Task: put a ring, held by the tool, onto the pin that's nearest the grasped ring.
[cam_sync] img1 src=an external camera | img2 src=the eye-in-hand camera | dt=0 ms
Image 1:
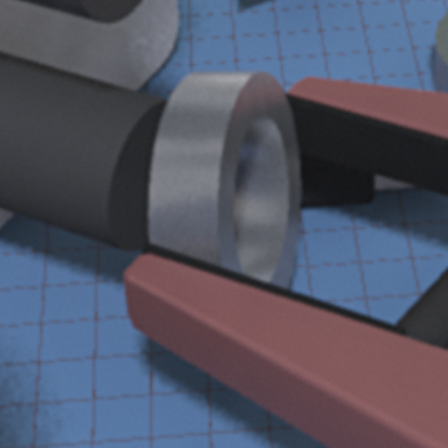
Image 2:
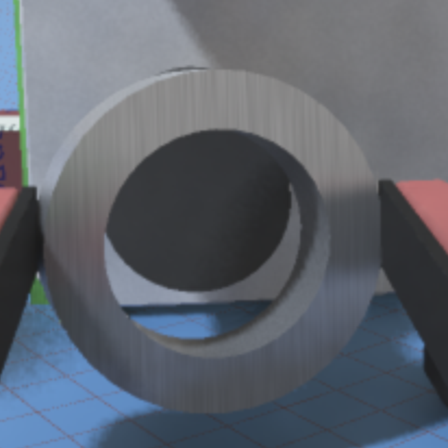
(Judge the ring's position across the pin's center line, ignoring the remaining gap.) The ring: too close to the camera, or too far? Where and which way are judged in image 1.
Too far
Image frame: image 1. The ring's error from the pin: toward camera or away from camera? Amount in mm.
Away from camera, 1.2 mm.
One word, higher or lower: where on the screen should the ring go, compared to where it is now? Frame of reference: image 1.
higher
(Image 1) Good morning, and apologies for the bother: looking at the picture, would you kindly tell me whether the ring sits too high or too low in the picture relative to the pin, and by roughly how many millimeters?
Too low, by 1.2 mm
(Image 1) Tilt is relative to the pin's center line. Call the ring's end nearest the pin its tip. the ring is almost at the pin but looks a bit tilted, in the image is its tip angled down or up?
its tip is angled down.
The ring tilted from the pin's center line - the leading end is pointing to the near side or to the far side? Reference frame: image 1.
Near side
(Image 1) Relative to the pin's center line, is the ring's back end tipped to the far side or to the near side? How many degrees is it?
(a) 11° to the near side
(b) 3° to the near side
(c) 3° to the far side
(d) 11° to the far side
c
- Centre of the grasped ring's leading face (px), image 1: (197, 199)
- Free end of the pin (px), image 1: (150, 176)
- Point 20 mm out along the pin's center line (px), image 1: (261, 211)
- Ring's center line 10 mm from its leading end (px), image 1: (257, 201)
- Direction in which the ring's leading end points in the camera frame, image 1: [-0.95, -0.02, 0.31]
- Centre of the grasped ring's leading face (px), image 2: (197, 232)
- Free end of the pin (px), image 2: (195, 202)
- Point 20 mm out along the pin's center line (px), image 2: (199, 246)
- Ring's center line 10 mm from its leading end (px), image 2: (217, 243)
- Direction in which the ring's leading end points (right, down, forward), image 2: [-0.21, 0.11, 0.97]
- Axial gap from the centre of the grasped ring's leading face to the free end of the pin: 8.5 mm
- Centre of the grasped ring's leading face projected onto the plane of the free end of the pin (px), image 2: (196, 214)
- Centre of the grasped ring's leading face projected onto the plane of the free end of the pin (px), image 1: (151, 185)
